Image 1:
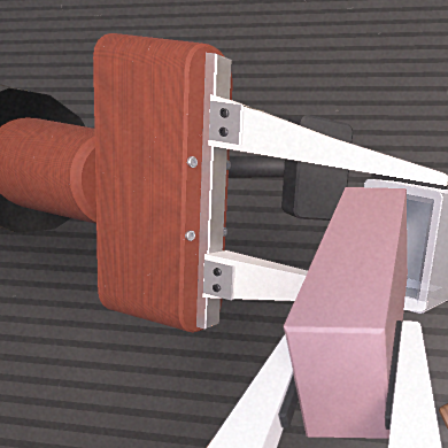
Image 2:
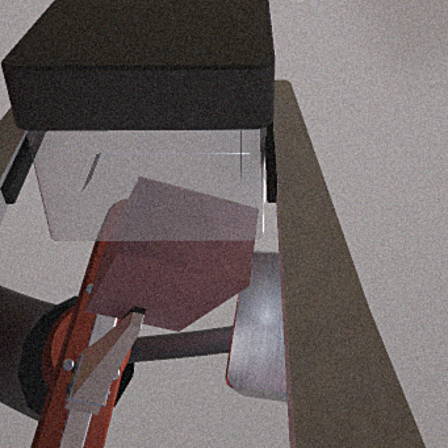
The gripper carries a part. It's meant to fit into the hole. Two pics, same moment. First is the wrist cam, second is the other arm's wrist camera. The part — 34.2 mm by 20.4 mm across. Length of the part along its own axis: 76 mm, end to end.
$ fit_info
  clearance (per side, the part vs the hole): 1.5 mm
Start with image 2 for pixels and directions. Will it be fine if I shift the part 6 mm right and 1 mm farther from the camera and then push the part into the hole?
Not yet. That move goes the wrong way. Tilt the part's rear end 15° right and 29° closer to the camera, pivoting on its tip. Twist it 4° clockwise, as seen from its rear end. Shift the part 6 mm left and 1 mm farther from the camera. Then slide it straight in.
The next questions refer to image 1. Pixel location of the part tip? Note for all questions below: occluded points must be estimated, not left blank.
(378, 232)
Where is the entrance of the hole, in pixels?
(394, 246)
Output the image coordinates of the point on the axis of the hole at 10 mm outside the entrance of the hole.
(381, 248)
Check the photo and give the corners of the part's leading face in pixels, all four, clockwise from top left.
(348, 188), (404, 189), (405, 271), (355, 270)
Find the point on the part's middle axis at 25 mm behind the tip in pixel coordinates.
(369, 269)
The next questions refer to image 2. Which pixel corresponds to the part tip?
(193, 228)
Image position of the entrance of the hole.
(166, 189)
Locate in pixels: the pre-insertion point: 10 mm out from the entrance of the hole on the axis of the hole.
(168, 219)
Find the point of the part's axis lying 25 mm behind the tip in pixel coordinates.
(171, 254)
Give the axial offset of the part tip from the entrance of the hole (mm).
13
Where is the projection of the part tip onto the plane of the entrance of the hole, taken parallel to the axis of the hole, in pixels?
(191, 189)
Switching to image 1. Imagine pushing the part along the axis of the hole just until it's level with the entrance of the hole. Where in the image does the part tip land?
(395, 230)
